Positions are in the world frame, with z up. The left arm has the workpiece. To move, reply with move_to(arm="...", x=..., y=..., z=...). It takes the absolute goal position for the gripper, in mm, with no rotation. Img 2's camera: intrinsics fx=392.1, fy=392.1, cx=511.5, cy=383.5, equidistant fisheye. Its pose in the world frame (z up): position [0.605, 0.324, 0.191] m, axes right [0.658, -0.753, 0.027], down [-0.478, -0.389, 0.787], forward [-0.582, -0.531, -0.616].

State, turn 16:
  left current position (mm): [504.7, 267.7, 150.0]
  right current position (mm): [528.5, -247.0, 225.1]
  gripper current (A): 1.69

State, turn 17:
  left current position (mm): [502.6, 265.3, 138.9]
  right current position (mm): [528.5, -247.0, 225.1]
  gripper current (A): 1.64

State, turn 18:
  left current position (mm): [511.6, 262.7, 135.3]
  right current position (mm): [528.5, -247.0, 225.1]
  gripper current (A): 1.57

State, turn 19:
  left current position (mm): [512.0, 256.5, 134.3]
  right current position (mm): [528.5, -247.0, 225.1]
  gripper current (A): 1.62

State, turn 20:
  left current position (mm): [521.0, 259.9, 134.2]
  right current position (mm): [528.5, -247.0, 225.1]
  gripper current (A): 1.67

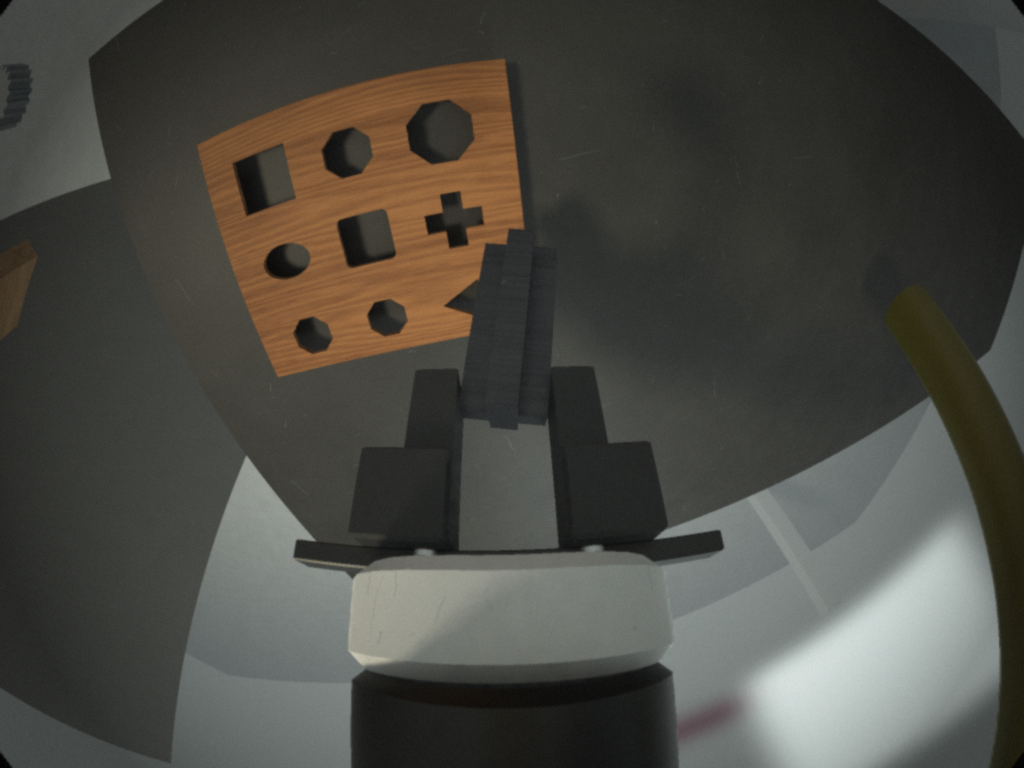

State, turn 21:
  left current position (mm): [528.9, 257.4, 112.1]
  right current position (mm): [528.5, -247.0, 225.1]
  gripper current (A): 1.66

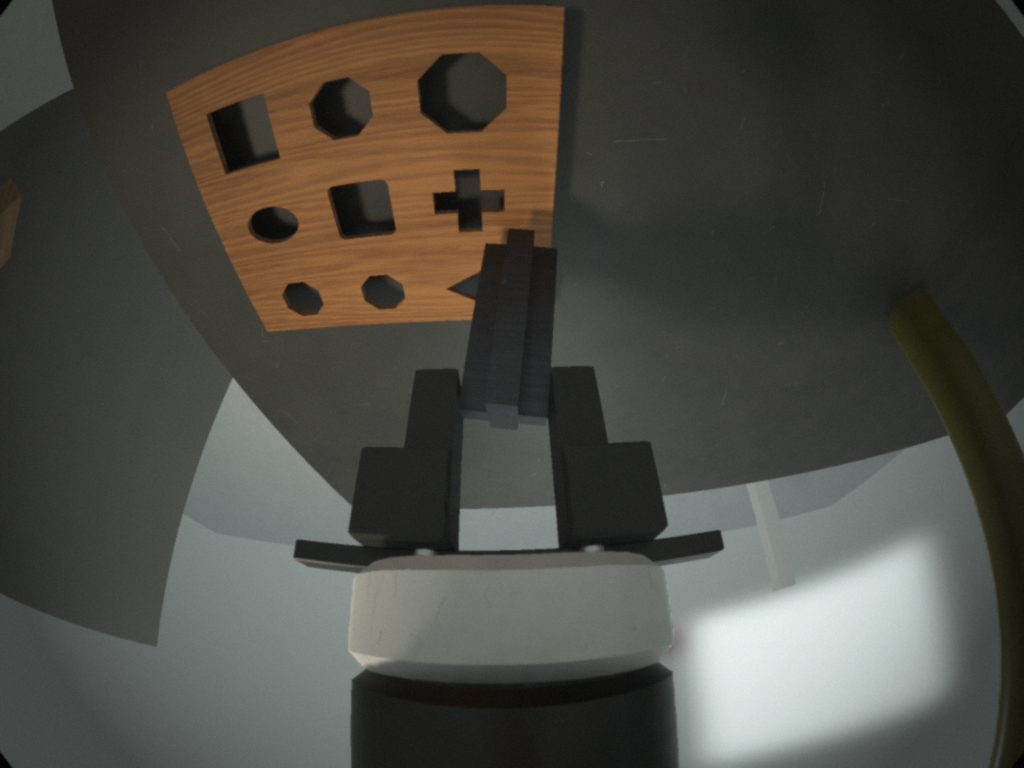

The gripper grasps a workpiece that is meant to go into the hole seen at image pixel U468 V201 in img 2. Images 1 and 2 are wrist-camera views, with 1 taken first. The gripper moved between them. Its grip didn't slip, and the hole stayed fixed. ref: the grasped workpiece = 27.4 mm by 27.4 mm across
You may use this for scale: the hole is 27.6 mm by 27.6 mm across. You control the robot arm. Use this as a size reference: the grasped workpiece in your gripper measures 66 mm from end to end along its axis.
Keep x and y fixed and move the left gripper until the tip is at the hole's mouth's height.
move_to(arm="left", x=528.9, y=257.4, z=100.0)

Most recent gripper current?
1.66 A

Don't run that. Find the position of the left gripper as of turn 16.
[504.7, 267.7, 150.0]
